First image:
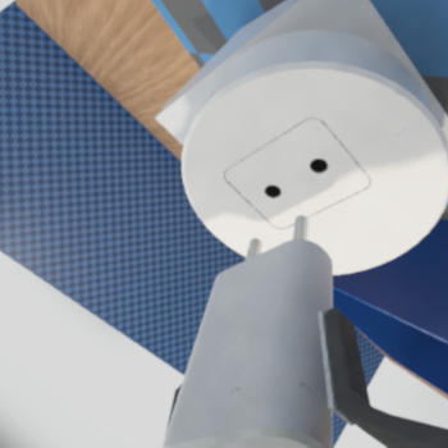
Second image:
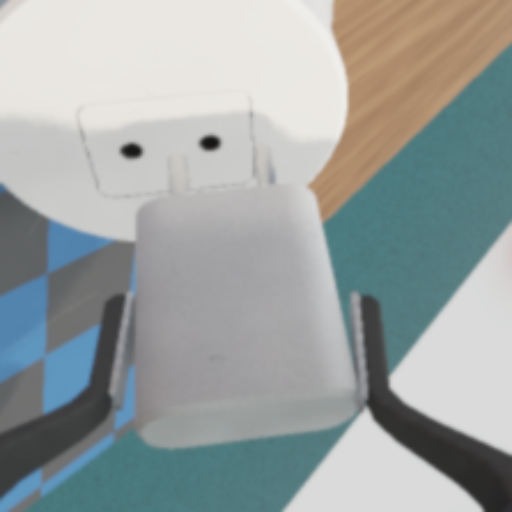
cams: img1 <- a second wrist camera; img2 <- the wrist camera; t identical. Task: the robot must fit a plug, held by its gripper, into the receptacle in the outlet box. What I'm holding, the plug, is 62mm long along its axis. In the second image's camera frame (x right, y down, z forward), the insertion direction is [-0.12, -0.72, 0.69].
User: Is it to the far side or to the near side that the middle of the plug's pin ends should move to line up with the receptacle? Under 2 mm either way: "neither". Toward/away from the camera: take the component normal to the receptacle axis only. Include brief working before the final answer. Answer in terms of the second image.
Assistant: The second image: tip at (219, 153), receptacle at (171, 147)
The first image: tip at (278, 230), receptacle at (295, 179)
Let g be the gap along the axis, d the offset away from the second image's camera, and s the offset to the right in the second image
s ≈ 11.2 mm
In the second image it looks 1.8 mm out along the axis: 0.69 g + 0.72 d - 0.03 s = 1.8
In the first image it looks 17.2 mm out along the axis: 0.62 g - 0.6 d + 0.5 s = 17.2
Solving: g = 11.2 mm, d = -7.8 mm
So: Far side
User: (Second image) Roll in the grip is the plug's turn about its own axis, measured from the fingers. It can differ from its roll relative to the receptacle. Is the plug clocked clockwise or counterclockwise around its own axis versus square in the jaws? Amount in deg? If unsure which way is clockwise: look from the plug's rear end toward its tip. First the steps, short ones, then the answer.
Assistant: Across its tip, its midline runs from (168, 158) to (270, 148)
Square in the fingers, that would run from (168, 158) to (270, 148)
So it's rolled about 0°
So: 0°
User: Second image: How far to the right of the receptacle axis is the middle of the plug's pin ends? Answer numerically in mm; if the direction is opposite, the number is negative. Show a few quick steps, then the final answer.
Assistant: Tip at (219, 153), receptacle at (171, 147)
Gap along the axis ≈ 11.2 mm
Pushed straight in, it lands at (215, 120)
Its miss has a component of 46.9 px right
Scale that way ≈ 4.19 px/mm
Offset = 46.9 / 4.19 = 11.2 mm
So: +11.2
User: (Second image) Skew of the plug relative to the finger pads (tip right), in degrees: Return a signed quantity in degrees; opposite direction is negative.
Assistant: -8
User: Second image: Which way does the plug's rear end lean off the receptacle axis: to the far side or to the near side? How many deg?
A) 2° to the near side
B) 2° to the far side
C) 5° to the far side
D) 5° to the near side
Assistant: B
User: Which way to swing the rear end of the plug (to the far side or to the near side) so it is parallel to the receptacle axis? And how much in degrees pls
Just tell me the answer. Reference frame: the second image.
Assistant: 2° to the near side
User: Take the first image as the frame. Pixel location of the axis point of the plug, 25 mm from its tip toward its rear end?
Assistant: (267, 296)
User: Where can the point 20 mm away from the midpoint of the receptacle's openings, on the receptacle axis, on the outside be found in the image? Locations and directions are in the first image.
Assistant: (290, 222)
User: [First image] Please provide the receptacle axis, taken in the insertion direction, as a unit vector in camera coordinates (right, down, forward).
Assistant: [0.15, -0.54, 0.83]
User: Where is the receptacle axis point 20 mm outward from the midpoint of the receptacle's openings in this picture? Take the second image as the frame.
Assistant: (173, 209)
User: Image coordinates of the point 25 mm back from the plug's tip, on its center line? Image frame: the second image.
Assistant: (229, 243)
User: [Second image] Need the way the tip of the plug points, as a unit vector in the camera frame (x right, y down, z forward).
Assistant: [-0.12, -0.74, 0.66]
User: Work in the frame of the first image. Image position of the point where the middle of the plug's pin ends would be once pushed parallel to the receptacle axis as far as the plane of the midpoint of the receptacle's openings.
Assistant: (281, 207)
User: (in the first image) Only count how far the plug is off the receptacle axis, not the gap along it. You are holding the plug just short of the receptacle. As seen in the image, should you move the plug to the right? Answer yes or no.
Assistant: Yes
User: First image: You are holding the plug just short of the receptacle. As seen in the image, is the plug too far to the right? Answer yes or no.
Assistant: No
